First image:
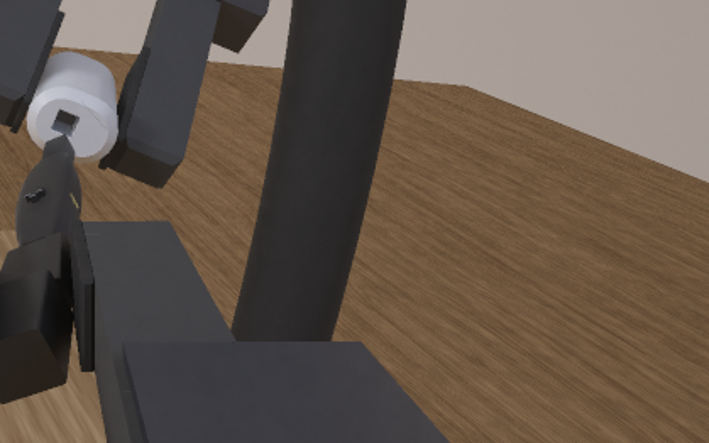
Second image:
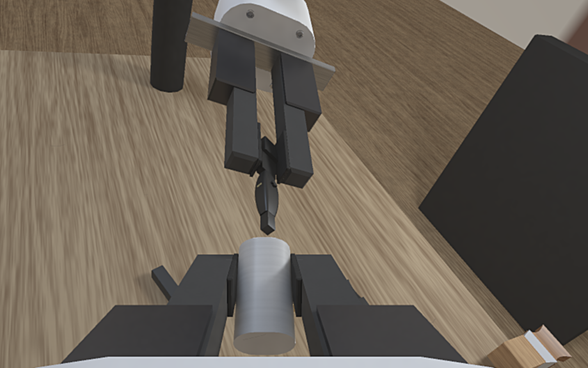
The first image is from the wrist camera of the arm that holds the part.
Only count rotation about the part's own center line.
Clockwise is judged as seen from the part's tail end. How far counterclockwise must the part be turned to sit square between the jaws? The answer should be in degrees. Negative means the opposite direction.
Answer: -25.9
